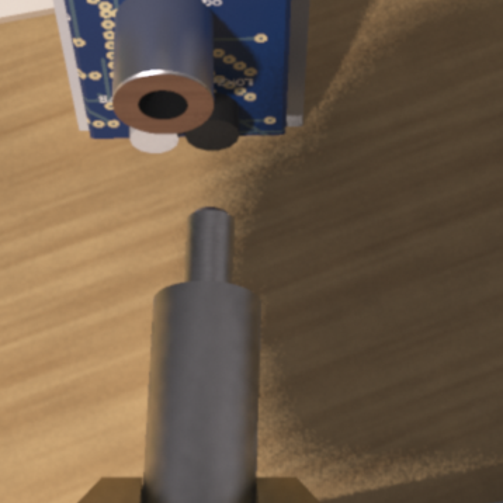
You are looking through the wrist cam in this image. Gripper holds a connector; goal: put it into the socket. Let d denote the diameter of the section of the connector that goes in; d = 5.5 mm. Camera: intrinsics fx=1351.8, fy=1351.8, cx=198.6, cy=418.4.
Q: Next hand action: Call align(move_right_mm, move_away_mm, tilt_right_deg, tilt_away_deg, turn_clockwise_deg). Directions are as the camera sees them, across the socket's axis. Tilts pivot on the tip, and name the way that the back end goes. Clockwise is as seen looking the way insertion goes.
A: align(-5.6, -1.8, 2, -4, 0)
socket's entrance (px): (163, 104)
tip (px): (211, 214)
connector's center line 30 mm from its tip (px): (200, 465)
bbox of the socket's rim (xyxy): [138, 89, 188, 119]
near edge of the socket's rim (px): (162, 89)
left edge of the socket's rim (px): (137, 104)
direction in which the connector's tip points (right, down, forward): [0.04, -0.95, 0.31]
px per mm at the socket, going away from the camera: 5.1
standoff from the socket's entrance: 13.7 mm
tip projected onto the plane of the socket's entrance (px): (210, 114)
